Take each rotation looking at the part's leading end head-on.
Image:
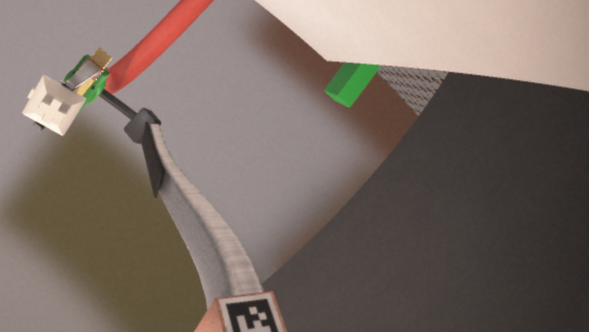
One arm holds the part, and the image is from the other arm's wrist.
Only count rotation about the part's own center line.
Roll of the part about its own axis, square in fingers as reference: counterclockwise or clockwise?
Counterclockwise

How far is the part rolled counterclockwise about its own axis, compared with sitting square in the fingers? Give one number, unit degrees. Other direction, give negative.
7
